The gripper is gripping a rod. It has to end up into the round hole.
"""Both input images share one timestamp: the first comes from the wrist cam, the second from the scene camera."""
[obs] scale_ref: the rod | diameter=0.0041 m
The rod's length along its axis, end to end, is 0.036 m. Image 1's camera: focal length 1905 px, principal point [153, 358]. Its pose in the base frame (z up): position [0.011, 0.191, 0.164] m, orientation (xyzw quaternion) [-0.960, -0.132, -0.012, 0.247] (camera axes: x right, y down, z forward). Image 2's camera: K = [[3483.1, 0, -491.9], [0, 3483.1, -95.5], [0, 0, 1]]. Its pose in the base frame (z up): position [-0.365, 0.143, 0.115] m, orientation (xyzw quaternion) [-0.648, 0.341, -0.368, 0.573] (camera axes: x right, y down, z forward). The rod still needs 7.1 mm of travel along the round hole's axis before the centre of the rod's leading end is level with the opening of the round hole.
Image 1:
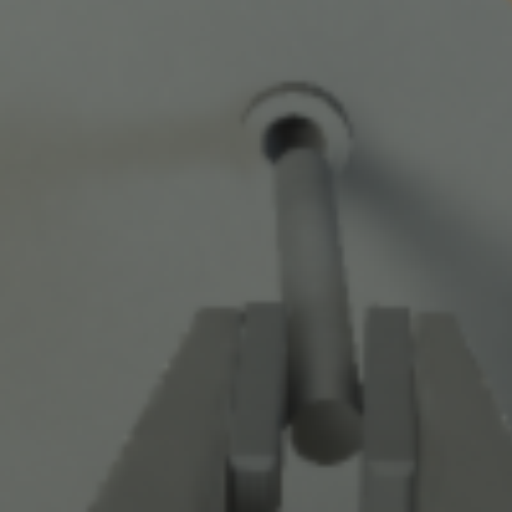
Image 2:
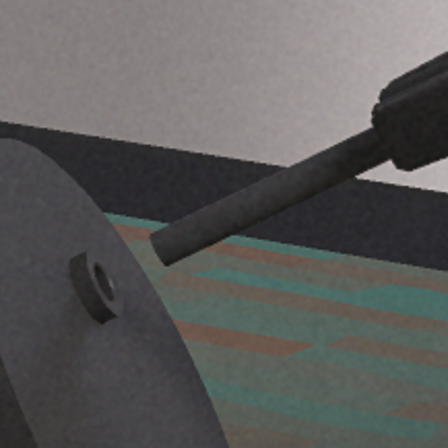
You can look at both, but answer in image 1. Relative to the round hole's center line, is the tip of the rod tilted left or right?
Left
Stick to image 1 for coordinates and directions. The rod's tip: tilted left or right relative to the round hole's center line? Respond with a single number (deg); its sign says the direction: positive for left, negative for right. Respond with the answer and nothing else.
4
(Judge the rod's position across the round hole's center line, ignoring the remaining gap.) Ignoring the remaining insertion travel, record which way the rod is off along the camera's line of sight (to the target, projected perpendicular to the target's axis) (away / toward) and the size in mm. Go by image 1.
Toward, 0.7 mm
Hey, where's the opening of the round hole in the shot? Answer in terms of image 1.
[293, 145]
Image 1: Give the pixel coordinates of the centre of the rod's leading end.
[302, 175]
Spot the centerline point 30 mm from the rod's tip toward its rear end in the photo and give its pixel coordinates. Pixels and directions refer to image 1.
[322, 380]
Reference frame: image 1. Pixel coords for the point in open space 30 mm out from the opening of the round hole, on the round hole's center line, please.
[278, 333]
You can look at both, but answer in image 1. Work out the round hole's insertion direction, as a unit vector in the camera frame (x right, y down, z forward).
[0.09, -0.47, 0.88]
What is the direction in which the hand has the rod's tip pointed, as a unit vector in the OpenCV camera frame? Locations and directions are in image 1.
[0.03, -0.47, 0.88]
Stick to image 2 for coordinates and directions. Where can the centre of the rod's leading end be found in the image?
[158, 250]
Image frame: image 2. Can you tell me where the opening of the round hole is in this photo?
[104, 282]
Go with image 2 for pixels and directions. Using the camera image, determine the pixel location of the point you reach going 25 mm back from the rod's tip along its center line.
[359, 153]
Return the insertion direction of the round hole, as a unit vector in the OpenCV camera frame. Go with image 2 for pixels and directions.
[-0.81, 0.44, 0.39]
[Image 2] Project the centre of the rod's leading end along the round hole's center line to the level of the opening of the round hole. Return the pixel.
[103, 275]
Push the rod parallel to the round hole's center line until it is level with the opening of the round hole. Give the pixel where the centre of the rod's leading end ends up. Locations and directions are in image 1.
[305, 137]
